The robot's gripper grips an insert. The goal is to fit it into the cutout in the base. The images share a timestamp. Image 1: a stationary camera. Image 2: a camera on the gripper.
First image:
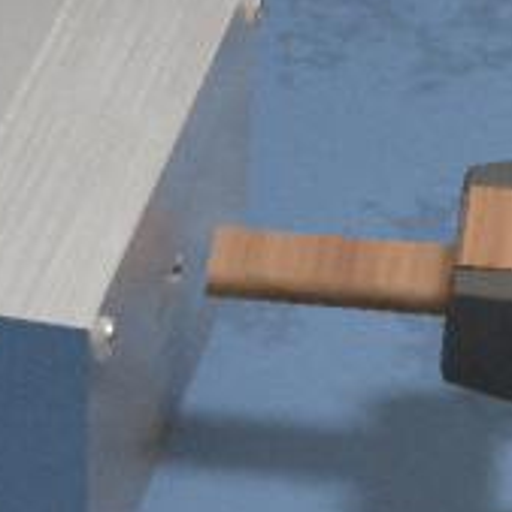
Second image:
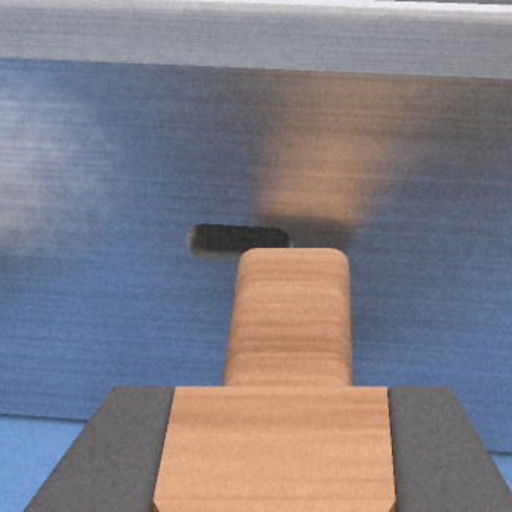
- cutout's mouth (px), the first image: (170, 286)
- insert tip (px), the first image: (211, 261)
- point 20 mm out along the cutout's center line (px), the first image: (304, 306)
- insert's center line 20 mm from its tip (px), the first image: (346, 272)
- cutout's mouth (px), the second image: (239, 243)
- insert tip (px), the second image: (293, 265)
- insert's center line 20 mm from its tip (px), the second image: (288, 365)
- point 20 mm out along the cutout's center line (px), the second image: (207, 335)
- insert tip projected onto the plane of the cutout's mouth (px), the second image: (298, 247)
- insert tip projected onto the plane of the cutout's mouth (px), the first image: (183, 256)
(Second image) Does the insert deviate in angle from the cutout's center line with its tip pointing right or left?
left
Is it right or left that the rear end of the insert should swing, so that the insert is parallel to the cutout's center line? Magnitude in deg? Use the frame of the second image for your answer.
6 degrees left
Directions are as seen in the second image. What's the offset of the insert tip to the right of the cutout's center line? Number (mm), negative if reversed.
7.7
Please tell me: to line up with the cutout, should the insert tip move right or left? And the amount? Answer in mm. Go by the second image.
7.7 mm left
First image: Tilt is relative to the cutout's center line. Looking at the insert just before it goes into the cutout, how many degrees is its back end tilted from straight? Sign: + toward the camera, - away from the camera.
-5°
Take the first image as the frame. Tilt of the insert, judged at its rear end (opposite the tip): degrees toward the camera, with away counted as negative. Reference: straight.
-5°
